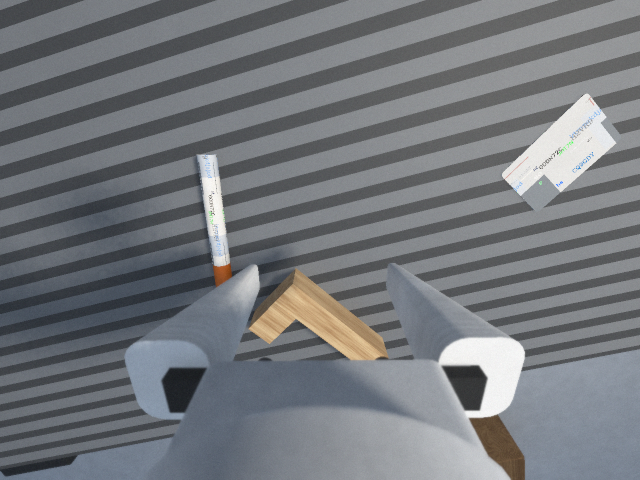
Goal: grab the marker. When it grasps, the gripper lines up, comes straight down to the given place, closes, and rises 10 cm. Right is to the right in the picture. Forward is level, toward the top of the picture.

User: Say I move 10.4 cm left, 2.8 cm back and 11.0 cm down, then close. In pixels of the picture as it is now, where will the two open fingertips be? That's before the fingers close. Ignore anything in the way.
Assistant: [176, 249] and [250, 248]

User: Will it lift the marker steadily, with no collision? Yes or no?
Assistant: Yes
